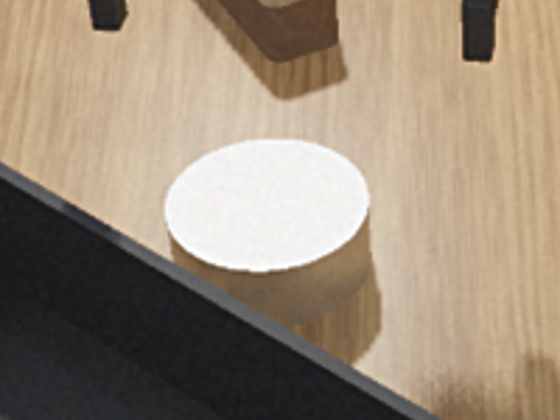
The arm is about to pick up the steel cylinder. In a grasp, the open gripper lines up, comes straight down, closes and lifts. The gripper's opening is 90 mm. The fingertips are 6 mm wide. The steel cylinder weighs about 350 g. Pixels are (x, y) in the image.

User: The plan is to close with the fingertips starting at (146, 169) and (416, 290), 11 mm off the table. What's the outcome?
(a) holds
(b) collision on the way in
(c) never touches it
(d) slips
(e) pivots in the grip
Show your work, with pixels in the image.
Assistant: Way in: clear.
The fingers overlap it by 10 mm from their tips.
Width at the pads: 52 mm
Once gripped, the pads press on it head-on.
Weight: about 350 g
Center of mass: (270, 231), 2 mm horizontally from the middle of where it's gripped
The pads can hold that.
Answer: a
